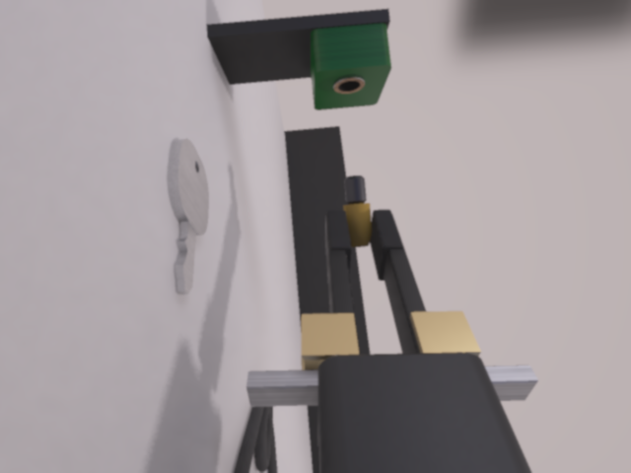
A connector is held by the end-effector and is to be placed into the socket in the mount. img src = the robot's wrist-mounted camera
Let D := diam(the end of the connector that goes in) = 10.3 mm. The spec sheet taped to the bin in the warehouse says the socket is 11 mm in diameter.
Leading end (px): x=354, y=176
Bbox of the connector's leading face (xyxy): [346, 175, 361, 177]

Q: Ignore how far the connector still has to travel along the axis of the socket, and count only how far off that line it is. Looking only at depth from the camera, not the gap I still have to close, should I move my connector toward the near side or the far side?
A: Toward the near side.
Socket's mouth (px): x=349, y=86
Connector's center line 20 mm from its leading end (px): x=357, y=216

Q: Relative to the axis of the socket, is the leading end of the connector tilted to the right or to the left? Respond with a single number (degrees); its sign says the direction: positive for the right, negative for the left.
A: +1
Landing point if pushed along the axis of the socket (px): x=345, y=93
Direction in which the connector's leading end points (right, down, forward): [-0.09, -0.99, -0.05]
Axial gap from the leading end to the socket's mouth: 43.0 mm
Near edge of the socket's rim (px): x=348, y=80
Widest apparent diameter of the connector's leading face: 14 px
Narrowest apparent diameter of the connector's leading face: 2 px
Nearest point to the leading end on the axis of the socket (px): x=358, y=172
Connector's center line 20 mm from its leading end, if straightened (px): x=358, y=216

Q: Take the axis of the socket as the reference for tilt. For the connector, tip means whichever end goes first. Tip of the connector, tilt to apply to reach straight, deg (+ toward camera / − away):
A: -7°

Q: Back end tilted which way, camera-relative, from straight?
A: Away from the camera.
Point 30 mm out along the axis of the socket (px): x=355, y=146

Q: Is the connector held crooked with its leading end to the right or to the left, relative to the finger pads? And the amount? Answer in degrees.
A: 4° left
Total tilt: 7°
